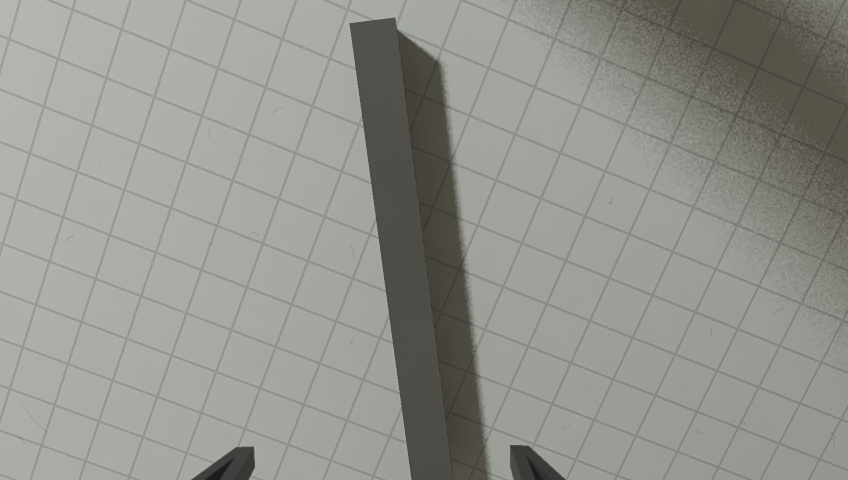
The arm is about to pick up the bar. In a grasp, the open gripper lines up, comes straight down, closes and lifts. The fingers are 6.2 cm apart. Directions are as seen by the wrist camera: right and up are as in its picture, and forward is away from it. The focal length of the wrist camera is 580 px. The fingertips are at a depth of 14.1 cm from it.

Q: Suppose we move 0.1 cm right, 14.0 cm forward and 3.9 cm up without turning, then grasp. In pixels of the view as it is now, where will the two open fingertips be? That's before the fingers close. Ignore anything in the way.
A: [341, 268] and [469, 267]

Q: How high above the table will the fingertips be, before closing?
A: 3.0 cm

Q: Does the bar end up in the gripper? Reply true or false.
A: false

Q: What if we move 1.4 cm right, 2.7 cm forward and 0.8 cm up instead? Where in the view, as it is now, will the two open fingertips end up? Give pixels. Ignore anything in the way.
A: [331, 395] and [546, 394]
